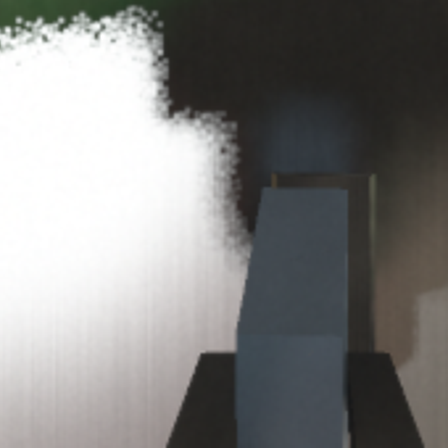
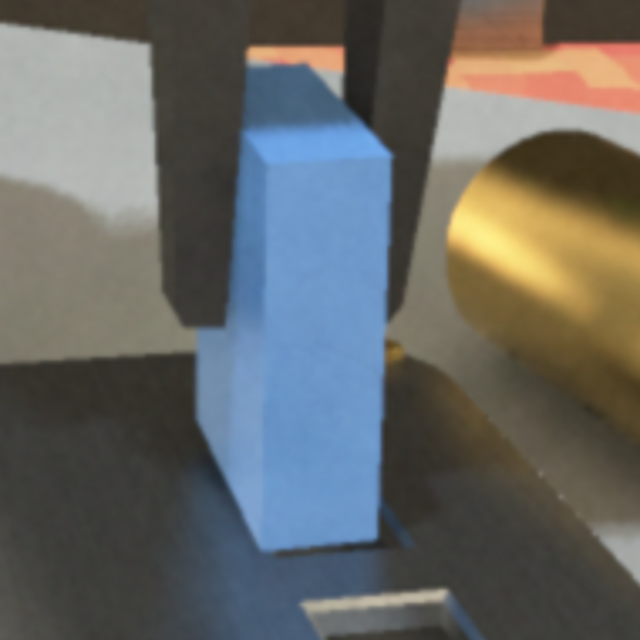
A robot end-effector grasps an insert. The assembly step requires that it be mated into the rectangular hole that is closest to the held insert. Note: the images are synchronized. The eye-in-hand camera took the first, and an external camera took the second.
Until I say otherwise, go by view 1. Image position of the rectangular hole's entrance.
(323, 293)
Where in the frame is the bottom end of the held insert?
(305, 297)
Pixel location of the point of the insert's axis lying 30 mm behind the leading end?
(292, 436)
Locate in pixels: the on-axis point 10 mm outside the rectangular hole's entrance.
(322, 328)
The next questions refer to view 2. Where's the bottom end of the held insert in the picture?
(281, 475)
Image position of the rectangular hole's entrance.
(303, 485)
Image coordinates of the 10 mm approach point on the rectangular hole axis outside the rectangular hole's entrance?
(306, 387)
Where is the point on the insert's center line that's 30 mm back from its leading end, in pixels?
(287, 175)
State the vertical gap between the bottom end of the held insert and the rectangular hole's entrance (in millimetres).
1 mm
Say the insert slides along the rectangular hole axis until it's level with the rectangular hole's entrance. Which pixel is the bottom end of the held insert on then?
(281, 487)
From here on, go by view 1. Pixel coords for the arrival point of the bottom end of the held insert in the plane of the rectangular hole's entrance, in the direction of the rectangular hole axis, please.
(306, 293)
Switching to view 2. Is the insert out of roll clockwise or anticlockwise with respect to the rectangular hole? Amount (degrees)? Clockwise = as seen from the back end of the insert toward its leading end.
0°
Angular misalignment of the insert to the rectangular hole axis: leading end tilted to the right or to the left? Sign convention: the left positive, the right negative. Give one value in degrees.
0
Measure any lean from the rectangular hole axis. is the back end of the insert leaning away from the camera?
no
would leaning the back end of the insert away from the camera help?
yes
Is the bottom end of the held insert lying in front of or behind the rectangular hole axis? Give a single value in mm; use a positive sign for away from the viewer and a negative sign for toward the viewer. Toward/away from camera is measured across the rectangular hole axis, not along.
-1
